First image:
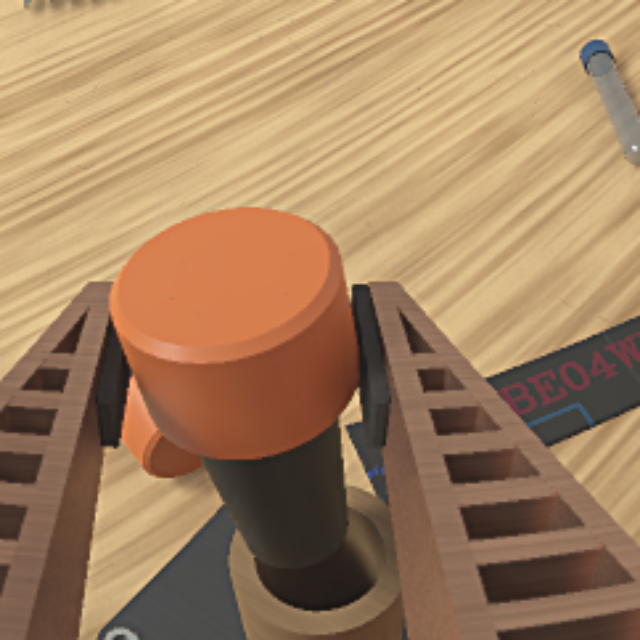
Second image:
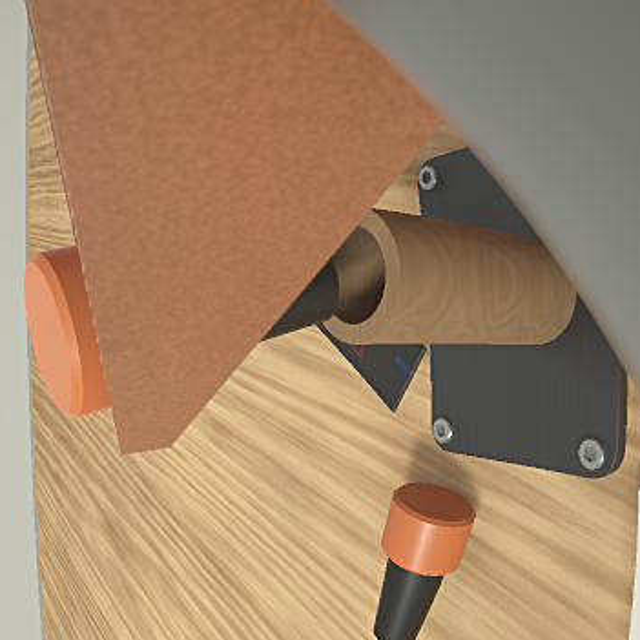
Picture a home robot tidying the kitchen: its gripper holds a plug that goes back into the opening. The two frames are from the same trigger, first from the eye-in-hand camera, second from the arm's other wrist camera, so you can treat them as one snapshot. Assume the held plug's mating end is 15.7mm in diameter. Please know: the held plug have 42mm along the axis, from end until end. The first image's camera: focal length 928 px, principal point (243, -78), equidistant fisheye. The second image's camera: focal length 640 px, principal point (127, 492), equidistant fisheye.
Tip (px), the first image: (295, 526)
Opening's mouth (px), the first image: (319, 555)
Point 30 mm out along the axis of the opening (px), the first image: (311, 433)
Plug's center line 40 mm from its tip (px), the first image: (226, 286)
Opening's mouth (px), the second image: (351, 274)
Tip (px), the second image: (313, 282)
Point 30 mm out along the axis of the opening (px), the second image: (186, 269)
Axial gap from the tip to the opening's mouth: 9 mm
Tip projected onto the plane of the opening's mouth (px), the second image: (359, 284)
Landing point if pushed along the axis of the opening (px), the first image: (299, 558)
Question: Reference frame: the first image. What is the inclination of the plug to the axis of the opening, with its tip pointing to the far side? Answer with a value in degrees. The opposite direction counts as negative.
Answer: -7
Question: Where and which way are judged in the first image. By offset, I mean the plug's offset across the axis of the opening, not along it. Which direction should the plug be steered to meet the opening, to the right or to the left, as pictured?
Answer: It should be steered to the right.
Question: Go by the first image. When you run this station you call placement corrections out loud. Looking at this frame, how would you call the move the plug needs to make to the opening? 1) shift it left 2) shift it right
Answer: 2
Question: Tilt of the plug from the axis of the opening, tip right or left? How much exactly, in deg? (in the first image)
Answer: Right, 6 degrees
